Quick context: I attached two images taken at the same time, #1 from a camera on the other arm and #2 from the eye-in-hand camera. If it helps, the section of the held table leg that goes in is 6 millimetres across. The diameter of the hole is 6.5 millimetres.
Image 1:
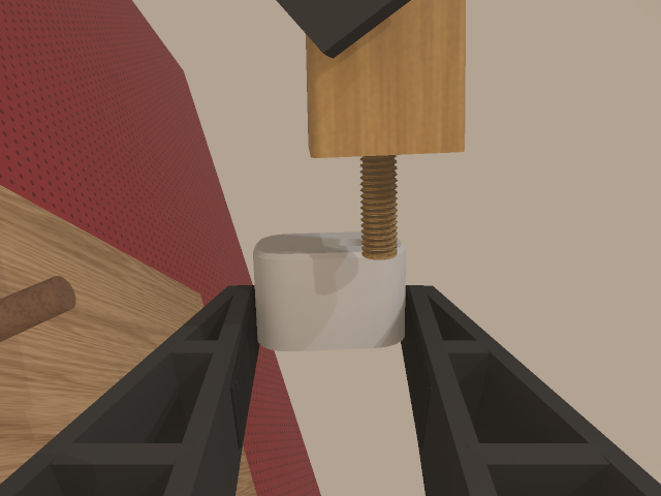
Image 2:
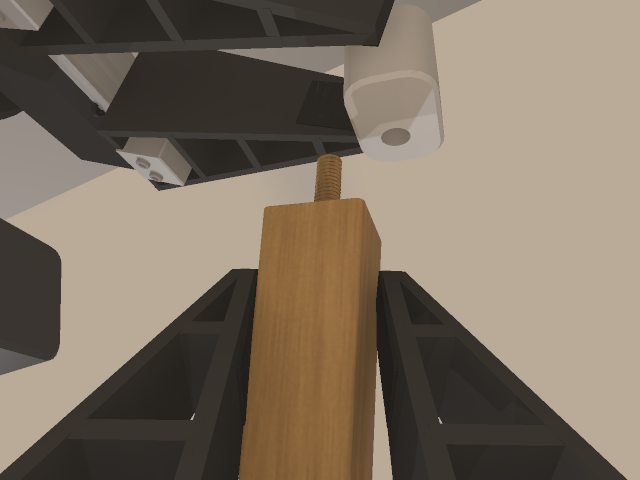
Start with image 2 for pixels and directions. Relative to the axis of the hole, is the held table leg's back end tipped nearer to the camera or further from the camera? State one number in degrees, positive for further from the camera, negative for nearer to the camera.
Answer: -1
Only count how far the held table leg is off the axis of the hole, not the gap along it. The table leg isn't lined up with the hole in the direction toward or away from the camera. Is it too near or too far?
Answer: Too far
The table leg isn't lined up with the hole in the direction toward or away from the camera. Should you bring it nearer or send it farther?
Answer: Nearer
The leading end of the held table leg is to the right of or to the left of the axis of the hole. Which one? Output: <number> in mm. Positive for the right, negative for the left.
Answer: -15.0
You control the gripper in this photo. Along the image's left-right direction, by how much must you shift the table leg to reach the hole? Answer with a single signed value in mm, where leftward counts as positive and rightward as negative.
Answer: -15.0 mm
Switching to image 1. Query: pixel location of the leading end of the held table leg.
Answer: (379, 255)
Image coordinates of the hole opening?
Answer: (351, 242)
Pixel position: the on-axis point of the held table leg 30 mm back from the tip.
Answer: (377, 60)
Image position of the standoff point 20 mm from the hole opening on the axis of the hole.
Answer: (350, 136)
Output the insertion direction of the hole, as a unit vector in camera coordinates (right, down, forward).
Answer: [0.02, 0.97, 0.24]
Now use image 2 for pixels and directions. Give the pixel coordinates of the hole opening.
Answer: (395, 137)
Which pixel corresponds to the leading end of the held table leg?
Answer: (329, 161)
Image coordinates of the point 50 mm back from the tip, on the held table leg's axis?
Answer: (315, 379)
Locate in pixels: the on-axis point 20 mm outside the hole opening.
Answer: (399, 217)
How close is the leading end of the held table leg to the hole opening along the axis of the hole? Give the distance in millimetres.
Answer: 1.5 mm
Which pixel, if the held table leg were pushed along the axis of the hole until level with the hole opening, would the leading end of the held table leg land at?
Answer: (329, 155)
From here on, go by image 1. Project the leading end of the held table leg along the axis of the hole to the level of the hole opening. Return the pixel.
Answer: (379, 263)
